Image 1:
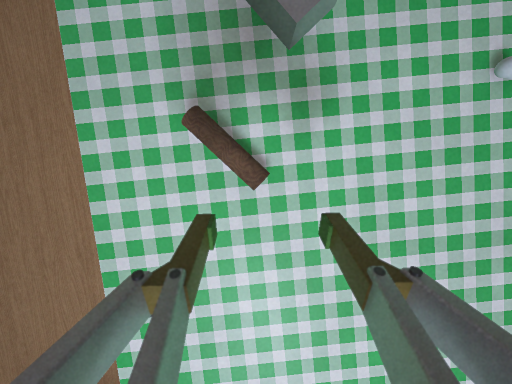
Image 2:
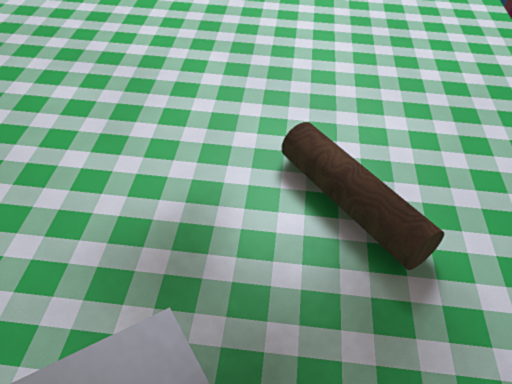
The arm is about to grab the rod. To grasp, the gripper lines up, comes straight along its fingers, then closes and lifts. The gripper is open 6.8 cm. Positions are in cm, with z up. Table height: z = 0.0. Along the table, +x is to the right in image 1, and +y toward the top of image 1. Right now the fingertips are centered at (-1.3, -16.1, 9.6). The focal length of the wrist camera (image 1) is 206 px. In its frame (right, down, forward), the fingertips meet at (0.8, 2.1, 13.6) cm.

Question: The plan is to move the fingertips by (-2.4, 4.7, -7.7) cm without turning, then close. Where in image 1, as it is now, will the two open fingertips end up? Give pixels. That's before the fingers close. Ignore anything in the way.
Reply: (205, 160) and (272, 160)

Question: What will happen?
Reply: It slips out of the fingers as they lift.
